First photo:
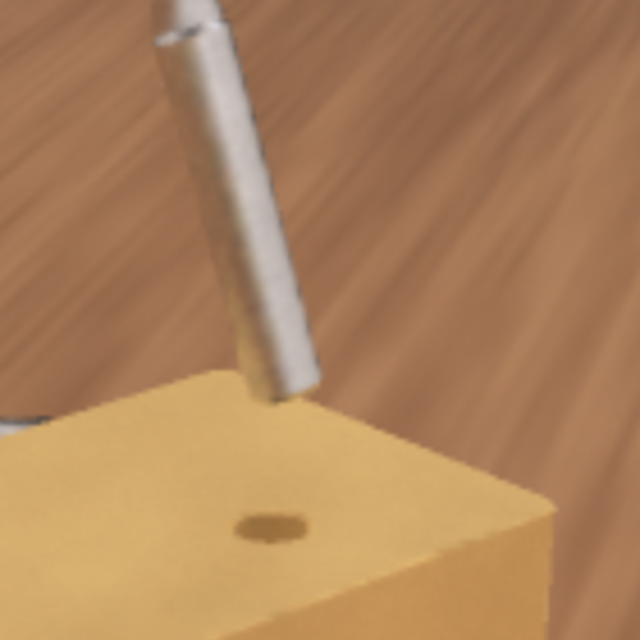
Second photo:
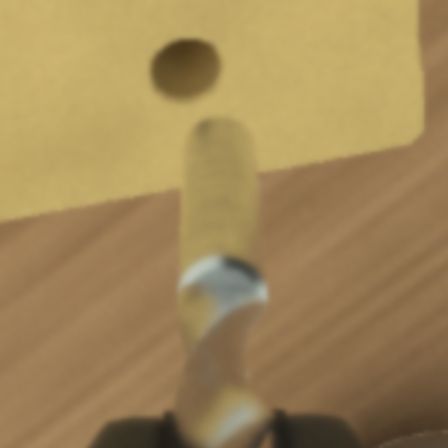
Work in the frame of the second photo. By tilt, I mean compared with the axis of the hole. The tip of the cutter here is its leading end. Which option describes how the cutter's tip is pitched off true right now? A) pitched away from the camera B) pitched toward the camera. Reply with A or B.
A

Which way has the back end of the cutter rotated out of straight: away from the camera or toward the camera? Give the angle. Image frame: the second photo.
Toward the camera, 17°

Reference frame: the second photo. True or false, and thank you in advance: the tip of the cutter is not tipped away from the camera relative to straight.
False

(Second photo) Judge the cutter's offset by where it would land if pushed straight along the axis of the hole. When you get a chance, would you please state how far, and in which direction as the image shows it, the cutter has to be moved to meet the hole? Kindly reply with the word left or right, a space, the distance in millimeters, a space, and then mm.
left 1.2 mm

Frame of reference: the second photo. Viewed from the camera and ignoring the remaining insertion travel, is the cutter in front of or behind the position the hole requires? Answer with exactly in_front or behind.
behind

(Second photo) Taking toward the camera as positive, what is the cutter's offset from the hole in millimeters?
-0.9 mm

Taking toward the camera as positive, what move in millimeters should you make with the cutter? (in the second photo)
0.9 mm

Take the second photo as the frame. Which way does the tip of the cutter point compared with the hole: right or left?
Right
